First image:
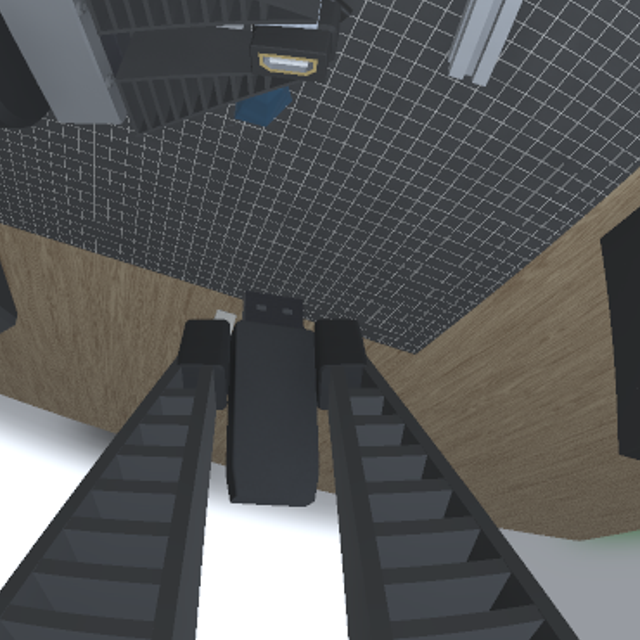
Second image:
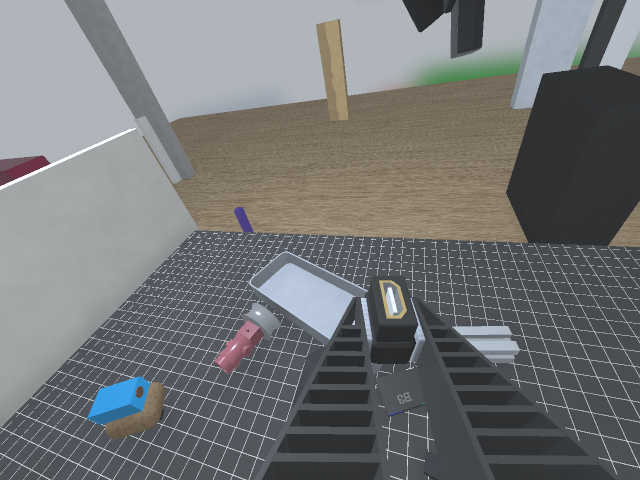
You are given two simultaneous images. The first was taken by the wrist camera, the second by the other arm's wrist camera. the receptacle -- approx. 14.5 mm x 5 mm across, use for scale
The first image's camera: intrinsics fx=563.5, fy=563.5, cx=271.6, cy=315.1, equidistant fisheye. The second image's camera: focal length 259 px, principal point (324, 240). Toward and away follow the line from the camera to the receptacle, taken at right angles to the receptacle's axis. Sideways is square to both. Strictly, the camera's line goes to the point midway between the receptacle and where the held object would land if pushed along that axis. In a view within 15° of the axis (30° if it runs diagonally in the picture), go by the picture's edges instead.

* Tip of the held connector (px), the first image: (272, 299)
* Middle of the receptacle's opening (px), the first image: (287, 64)
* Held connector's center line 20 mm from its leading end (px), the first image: (272, 375)
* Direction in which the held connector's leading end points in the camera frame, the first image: [0.00, -0.86, 0.51]
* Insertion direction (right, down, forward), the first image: [0.19, -0.93, 0.32]
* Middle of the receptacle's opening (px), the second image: (392, 298)
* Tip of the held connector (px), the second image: (465, 53)
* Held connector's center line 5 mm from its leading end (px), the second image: (466, 24)
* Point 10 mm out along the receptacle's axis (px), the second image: (397, 278)
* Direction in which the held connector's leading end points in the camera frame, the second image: [0.20, 0.86, 0.46]
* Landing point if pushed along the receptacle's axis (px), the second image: (403, 280)
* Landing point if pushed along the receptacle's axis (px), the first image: (316, 81)
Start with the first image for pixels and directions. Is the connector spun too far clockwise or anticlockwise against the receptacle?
clockwise
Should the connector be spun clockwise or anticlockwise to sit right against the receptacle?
anticlockwise
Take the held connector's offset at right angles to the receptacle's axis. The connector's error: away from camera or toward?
Away from the camera.
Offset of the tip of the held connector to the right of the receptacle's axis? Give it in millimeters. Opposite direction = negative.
+9.1
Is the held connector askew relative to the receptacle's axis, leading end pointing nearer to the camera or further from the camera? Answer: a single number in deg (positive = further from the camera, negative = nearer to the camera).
+13.0
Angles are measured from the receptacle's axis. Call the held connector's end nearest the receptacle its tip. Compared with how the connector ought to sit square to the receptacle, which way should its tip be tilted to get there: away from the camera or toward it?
Toward it
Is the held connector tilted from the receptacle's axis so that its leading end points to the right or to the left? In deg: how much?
Left, 9.1°
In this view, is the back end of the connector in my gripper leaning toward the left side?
No
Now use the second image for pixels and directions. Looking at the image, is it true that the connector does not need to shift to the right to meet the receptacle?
Yes
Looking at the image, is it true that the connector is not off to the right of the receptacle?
No
